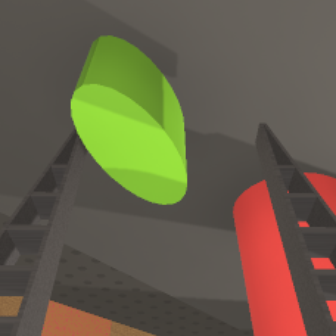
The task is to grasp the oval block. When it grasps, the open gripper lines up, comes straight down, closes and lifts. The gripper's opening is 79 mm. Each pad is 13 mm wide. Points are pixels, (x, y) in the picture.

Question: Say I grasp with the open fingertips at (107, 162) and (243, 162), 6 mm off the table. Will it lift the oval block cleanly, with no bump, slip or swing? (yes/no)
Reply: no
